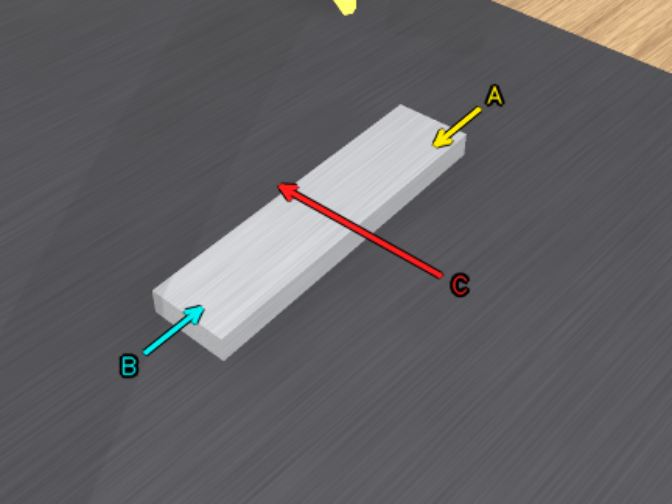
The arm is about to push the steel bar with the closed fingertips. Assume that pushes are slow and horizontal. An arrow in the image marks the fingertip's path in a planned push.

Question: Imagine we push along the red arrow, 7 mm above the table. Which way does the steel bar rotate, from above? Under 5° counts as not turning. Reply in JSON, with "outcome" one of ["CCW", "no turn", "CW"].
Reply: {"outcome": "CCW"}
